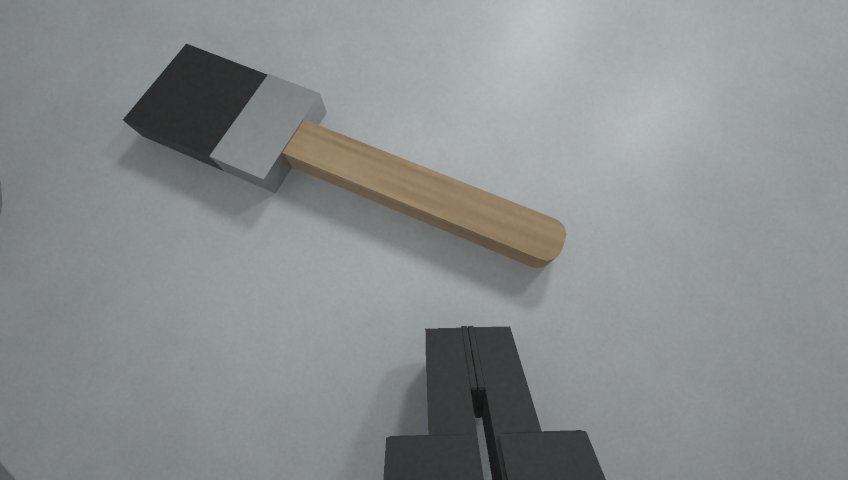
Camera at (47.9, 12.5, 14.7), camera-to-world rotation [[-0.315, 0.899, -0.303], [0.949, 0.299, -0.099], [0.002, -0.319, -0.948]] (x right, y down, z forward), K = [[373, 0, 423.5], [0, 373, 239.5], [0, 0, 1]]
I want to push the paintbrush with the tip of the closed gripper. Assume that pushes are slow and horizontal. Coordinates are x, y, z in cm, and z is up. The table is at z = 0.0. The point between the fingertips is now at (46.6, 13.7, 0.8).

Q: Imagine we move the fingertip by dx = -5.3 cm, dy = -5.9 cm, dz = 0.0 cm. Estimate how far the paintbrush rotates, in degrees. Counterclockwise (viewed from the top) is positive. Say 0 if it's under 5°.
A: 11
